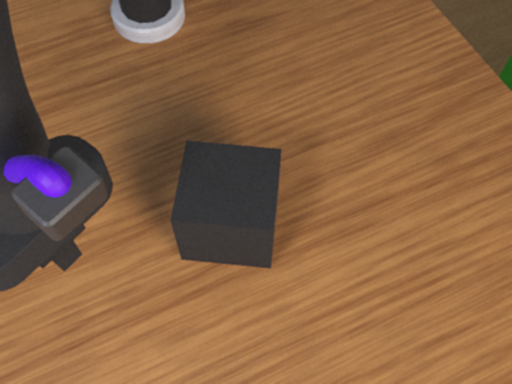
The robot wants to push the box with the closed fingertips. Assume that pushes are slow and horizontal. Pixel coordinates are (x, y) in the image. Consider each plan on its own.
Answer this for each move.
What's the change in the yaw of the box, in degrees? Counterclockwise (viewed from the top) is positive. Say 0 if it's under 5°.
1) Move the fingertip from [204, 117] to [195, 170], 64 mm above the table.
21
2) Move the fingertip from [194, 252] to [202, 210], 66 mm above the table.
-21
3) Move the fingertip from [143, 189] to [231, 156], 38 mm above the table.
-44
